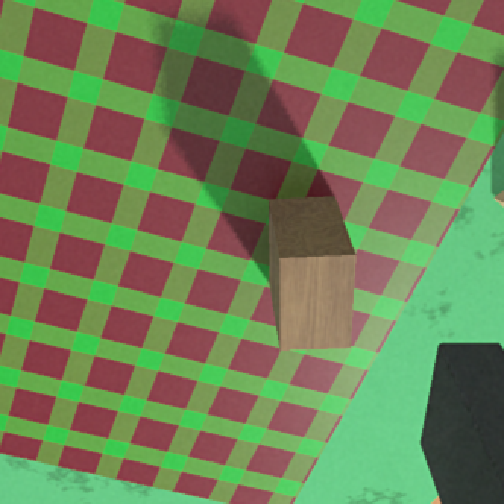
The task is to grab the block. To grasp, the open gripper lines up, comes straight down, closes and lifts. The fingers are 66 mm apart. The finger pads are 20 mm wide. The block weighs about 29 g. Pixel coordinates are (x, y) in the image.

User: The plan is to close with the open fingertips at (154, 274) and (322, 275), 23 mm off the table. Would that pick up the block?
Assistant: No
